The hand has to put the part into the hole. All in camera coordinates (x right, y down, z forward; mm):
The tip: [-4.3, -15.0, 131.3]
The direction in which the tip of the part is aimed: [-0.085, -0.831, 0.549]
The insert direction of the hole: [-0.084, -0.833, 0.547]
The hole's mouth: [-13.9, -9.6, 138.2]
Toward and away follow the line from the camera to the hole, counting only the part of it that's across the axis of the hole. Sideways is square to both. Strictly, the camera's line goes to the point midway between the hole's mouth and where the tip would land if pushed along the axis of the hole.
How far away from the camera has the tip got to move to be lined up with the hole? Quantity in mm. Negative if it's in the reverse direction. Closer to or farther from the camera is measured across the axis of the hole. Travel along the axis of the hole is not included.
8.9
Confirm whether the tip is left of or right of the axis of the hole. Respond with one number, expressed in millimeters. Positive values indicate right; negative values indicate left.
9.5
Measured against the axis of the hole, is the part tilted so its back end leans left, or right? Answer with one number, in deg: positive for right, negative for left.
0
